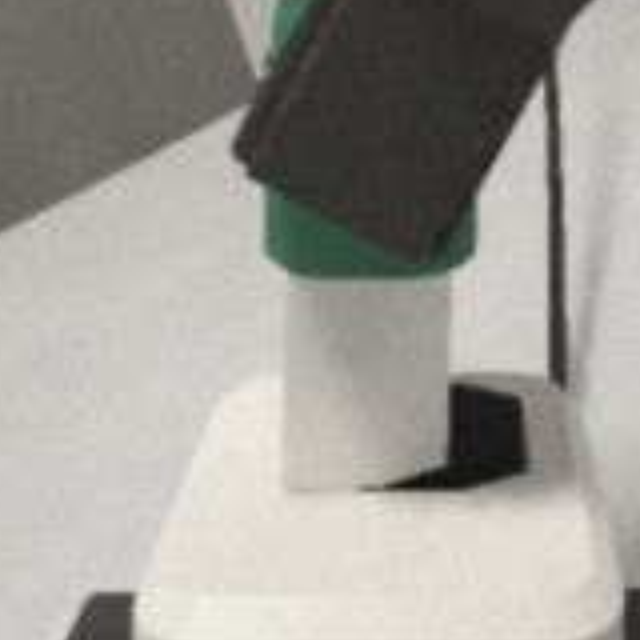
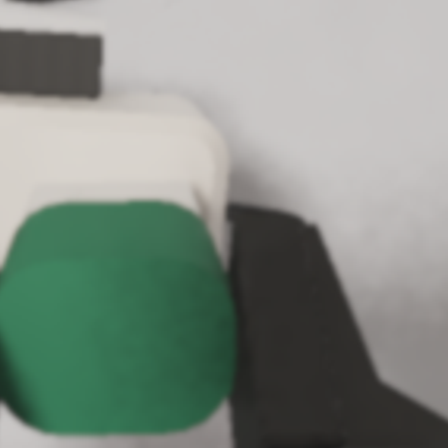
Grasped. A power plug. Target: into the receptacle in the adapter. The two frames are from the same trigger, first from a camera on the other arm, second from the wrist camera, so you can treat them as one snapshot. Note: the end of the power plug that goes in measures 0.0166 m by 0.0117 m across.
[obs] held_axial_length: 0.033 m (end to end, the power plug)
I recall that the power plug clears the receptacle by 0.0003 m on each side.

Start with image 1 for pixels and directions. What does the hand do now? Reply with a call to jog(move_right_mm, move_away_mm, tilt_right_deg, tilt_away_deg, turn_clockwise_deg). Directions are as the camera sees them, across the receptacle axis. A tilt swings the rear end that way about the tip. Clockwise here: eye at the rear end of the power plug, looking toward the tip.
jog(6.4, 0.0, -2, 1, 5)
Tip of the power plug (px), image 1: (363, 428)
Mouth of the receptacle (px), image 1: (446, 432)
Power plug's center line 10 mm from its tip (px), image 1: (367, 300)
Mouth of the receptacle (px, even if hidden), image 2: (110, 287)
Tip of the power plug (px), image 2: (112, 233)
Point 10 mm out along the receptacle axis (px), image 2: (112, 316)
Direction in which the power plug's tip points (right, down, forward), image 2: [-0.01, -0.32, 0.95]
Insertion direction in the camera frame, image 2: [-0.03, -0.29, 0.96]
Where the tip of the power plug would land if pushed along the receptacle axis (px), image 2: (112, 232)
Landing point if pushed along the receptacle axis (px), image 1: (363, 434)
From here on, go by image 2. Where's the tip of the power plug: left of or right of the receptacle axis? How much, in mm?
Right, 0.6 mm
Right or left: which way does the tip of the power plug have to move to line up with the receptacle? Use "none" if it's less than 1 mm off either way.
none
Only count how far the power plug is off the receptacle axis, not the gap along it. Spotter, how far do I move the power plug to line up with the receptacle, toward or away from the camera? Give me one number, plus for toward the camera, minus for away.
-6.3 mm
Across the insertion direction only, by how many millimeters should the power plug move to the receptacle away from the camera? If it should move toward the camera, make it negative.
+6.3 mm
